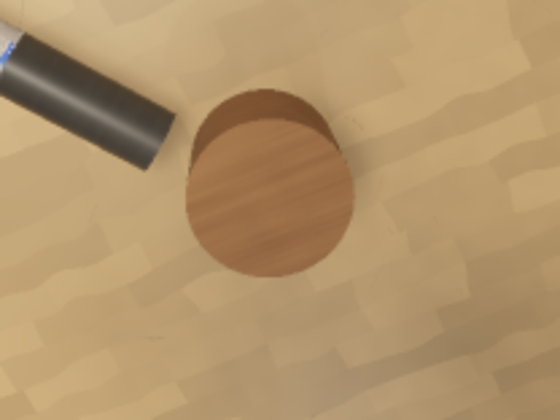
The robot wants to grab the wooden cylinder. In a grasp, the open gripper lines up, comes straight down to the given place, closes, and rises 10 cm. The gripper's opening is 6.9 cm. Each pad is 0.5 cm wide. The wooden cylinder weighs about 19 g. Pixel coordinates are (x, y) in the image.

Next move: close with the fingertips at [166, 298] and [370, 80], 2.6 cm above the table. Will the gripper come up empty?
No
